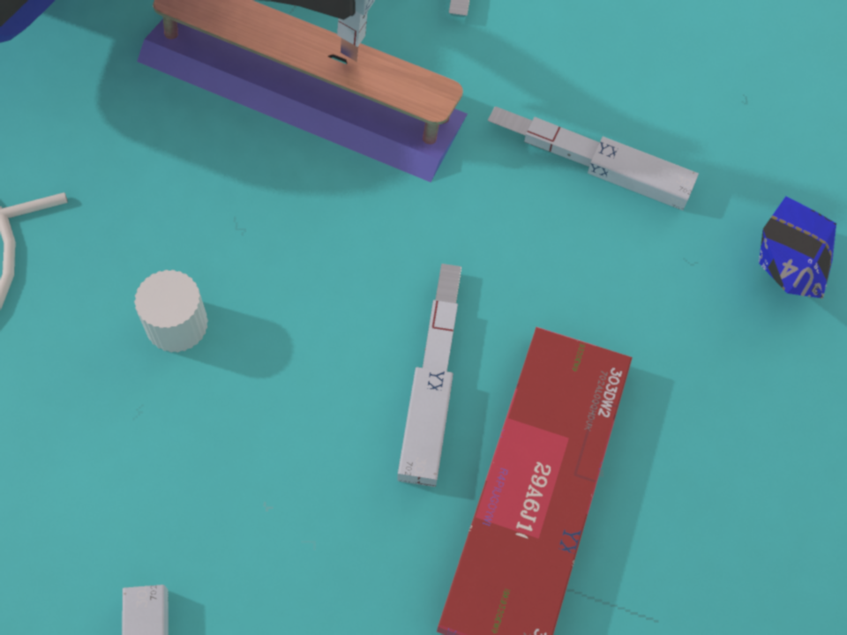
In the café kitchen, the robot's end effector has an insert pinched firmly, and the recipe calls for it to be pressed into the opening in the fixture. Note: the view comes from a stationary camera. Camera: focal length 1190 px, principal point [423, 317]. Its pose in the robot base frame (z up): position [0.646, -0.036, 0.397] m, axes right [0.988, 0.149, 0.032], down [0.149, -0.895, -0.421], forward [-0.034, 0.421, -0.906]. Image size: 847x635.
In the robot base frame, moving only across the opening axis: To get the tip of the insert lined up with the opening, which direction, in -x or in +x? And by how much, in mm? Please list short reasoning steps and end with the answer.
Move right ≈ -3.9 mm, along [0.99, 0.11, -0.08]
Move away from the camera ≈ 0.5 mm, along [-0.13, 0.98, -0.18]
x: -3.9 × 0.99 + 0.5 × -0.13 = -3.9 mm
Answer: 3.9 mm -x
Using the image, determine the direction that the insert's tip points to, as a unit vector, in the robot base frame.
[-0.09, 0.16, -0.98]
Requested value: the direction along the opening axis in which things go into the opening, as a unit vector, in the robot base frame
[-0.05, -0.18, -0.98]
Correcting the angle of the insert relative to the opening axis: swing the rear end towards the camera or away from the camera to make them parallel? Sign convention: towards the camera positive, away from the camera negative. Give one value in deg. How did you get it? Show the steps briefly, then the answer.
If it were straight, the insert would be seen about 47° from end-on
It's seen about 27° from end-on
Its rear end leans 47 - 27 = 20° towards the camera, so its tip points away from the camera
Answer: -20
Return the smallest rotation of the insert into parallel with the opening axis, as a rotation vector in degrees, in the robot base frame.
[-20, -2, 1]
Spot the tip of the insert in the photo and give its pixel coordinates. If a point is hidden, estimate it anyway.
[349, 55]
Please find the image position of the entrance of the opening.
[338, 58]
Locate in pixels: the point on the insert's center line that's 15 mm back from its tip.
[351, 35]
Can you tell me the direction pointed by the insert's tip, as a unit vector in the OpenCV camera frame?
[-0.10, 0.26, 0.96]
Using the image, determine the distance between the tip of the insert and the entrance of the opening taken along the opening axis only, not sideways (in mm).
2.3
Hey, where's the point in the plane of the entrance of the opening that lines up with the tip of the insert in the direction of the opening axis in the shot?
[349, 60]
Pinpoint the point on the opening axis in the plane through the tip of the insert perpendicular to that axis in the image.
[338, 53]
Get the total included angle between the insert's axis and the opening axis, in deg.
20
